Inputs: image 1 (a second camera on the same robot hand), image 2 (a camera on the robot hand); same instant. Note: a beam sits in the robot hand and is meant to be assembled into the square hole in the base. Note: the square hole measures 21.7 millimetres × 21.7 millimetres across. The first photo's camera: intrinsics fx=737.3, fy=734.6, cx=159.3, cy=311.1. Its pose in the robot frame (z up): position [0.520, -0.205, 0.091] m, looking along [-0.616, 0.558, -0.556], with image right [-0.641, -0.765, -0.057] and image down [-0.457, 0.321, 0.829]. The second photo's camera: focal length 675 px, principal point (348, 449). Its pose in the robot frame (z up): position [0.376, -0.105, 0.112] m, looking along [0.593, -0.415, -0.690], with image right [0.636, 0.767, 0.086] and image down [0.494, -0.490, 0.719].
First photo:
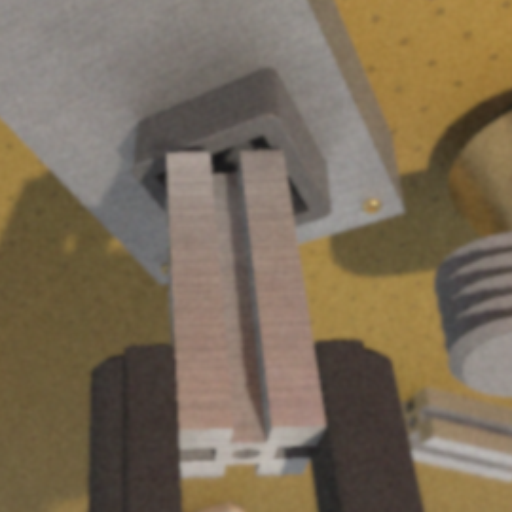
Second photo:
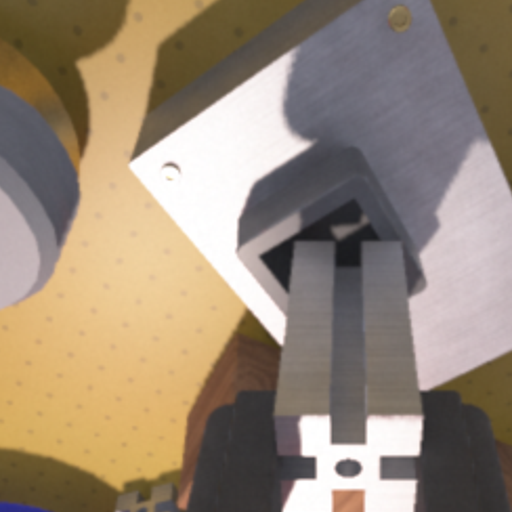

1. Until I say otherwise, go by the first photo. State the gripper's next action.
Swing the beam's back end 4.7° left and 3.0° to the near side, pivoting on its tip. Twist it 30.4° counterclockwise, as seen from its back end. Shift the beam 2.4 mm right and 3.1 mm to the far side. Then push it straight in.
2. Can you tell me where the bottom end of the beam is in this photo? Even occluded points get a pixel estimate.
(221, 189)
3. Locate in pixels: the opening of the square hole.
(233, 193)
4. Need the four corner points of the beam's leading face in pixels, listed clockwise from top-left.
(166, 152), (283, 150), (268, 222), (166, 224)
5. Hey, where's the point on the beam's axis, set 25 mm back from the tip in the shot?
(231, 305)
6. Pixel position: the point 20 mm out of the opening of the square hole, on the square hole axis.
(233, 279)
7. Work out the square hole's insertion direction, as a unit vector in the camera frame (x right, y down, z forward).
[0.06, -0.83, 0.56]
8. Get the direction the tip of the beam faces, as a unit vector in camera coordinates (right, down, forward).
[-0.03, -0.86, 0.52]
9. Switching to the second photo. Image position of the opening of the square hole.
(334, 270)
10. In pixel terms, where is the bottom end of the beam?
(348, 287)
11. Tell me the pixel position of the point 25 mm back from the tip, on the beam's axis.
(348, 362)
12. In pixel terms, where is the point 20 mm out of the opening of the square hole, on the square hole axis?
(342, 330)
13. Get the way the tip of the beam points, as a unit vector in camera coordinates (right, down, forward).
[0.00, -0.69, 0.73]
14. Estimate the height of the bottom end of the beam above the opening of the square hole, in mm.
2.0
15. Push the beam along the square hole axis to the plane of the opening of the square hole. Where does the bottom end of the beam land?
(347, 282)
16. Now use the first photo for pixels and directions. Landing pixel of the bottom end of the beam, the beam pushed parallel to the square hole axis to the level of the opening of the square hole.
(221, 182)
